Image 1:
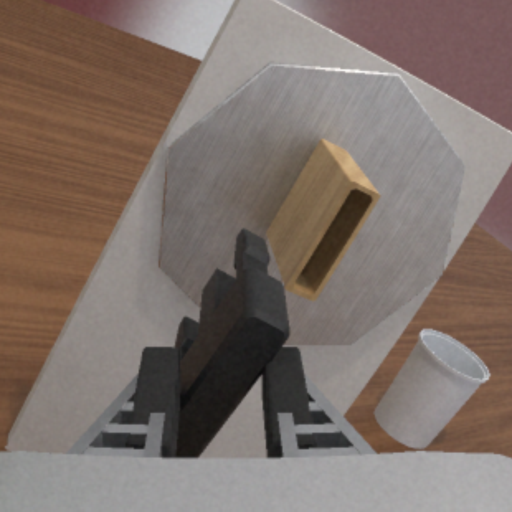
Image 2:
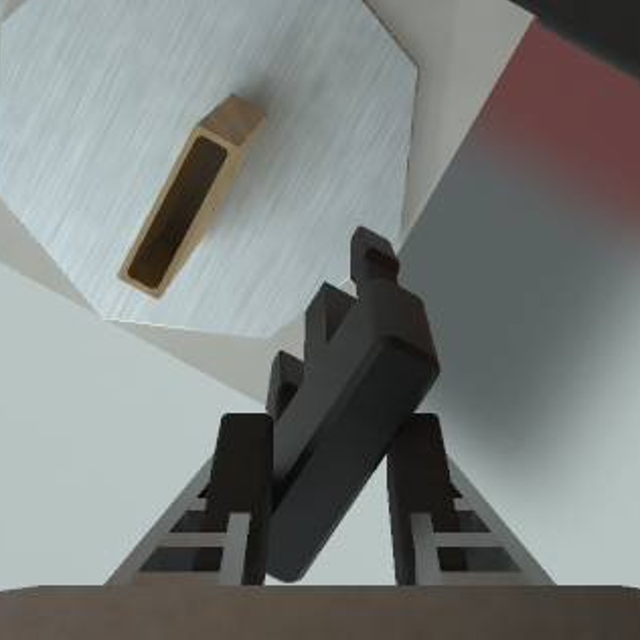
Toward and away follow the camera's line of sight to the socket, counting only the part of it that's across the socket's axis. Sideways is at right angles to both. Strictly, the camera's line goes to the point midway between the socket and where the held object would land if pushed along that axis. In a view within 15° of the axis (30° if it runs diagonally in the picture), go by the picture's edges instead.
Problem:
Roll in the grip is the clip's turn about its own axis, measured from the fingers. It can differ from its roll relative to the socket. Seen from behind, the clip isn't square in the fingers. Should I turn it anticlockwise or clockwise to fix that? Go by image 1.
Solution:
anticlockwise
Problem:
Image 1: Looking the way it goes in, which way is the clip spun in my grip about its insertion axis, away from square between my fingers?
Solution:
Clockwise
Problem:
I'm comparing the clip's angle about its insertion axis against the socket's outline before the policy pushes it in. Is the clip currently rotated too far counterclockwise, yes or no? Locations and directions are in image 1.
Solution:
No.
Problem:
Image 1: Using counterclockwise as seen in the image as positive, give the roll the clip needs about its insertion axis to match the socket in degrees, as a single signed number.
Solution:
2.8
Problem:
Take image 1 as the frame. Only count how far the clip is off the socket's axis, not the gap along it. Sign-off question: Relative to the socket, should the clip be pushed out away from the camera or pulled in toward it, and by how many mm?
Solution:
Out away from the camera, 16.3 mm
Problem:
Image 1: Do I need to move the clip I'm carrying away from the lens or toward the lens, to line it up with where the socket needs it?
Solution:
I need to move it away from the lens.
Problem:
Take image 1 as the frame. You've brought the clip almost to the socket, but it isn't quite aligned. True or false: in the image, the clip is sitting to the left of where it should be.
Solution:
True
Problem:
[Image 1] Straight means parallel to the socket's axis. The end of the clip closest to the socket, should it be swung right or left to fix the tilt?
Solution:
It should be swung left.
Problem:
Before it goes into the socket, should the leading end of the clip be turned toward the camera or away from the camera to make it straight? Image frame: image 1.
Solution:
toward
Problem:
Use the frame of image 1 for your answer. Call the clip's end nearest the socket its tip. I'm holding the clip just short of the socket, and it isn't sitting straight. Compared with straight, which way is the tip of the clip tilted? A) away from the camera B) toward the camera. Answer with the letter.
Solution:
A
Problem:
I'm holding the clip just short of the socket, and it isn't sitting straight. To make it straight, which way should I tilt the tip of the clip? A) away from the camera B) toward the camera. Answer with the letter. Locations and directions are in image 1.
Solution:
B
